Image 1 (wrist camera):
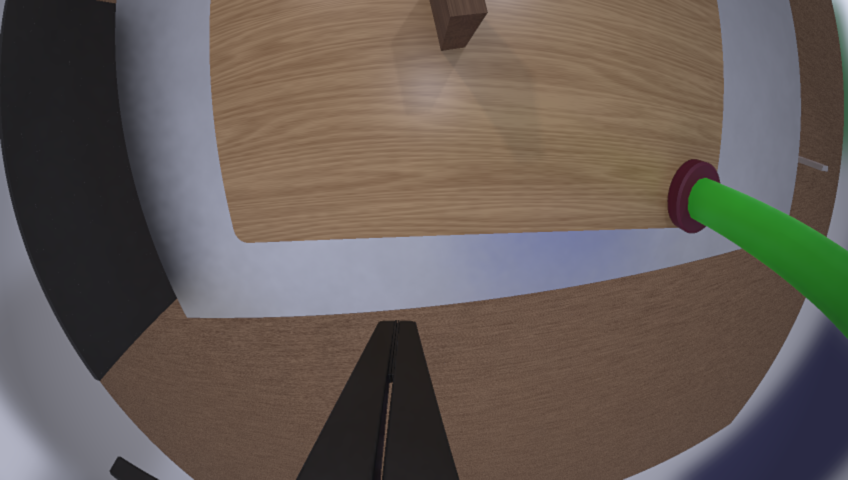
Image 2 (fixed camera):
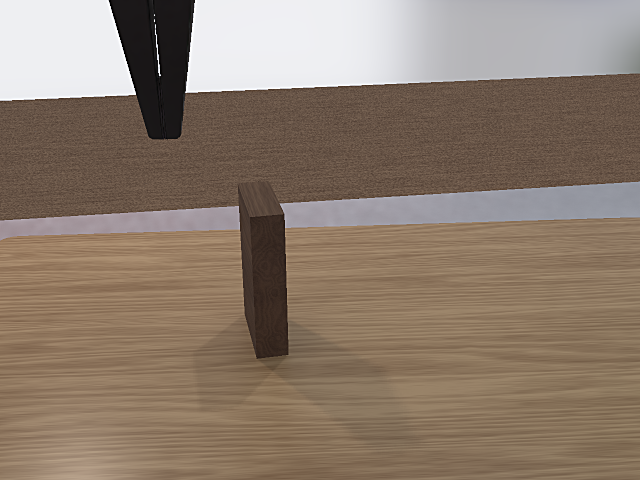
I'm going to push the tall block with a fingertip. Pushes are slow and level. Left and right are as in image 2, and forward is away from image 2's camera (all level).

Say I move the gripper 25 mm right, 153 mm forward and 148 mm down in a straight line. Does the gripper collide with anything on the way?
Yes
